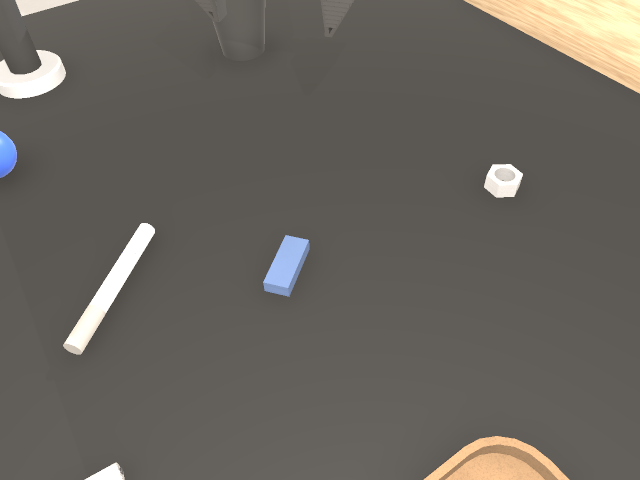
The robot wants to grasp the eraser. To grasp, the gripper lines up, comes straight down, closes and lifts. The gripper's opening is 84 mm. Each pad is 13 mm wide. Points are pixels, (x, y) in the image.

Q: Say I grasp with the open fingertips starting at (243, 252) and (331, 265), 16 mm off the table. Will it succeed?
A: No
